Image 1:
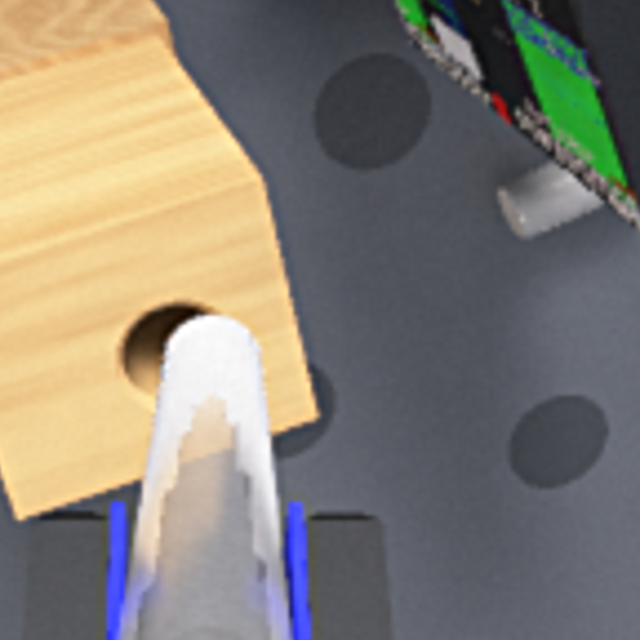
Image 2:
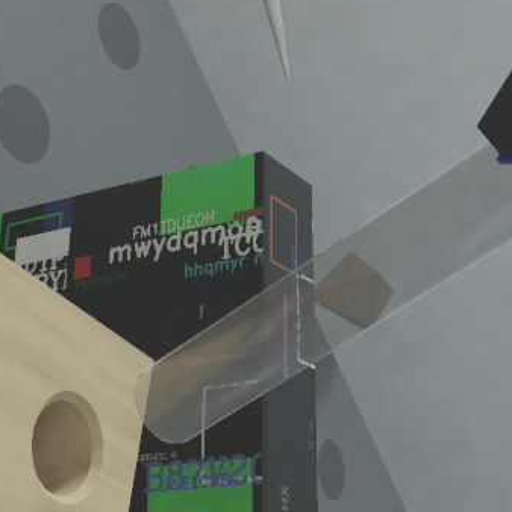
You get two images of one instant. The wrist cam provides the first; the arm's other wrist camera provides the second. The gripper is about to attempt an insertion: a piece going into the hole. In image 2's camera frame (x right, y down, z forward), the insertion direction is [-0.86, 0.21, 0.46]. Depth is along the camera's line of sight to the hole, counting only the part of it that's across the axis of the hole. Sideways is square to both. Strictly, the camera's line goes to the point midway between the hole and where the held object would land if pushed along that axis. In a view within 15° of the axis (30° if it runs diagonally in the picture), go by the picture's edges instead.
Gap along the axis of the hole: 11.1 mm
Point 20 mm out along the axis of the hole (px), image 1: (222, 454)
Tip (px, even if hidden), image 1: (212, 362)
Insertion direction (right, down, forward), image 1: [-0.24, -0.39, 0.89]
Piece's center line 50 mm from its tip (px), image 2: (505, 188)
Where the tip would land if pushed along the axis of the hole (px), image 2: (88, 417)
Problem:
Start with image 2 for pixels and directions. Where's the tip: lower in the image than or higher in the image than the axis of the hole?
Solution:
Higher
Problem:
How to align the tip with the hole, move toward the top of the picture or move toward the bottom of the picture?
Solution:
Down
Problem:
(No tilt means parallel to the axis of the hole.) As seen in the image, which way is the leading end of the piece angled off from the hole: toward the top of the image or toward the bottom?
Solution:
bottom
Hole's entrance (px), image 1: (176, 356)
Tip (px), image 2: (160, 408)
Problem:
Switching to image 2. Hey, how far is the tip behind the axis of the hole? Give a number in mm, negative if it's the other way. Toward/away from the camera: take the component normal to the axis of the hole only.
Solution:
4.0
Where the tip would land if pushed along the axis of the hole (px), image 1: (187, 313)
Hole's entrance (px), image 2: (69, 446)
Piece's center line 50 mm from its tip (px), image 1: (207, 532)
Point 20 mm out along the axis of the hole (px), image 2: (206, 432)
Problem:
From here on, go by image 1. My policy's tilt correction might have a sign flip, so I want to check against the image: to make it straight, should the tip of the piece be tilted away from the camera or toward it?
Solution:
The tip should be tilted toward the camera.
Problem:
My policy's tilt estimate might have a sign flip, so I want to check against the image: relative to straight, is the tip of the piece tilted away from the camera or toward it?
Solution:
The tip is tilted away from the camera.
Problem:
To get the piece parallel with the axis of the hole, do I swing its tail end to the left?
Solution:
No
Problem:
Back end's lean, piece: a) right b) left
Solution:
b
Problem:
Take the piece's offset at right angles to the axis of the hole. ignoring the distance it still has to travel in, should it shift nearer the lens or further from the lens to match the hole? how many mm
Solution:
further from the lens, 4.2 mm
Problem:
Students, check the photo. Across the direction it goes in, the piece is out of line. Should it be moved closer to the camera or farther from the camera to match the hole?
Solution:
Farther
